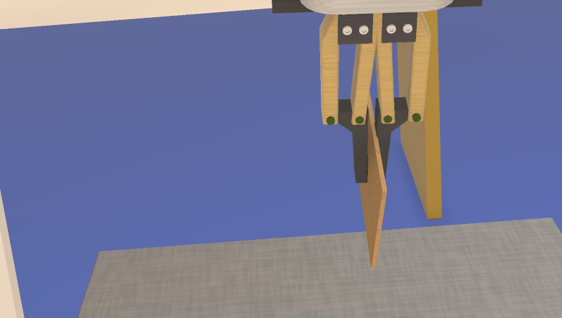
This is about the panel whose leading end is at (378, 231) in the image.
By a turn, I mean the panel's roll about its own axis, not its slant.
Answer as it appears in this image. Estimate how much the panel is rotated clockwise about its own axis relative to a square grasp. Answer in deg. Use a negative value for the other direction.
4

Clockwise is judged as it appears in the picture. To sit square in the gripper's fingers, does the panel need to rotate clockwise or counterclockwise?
counterclockwise
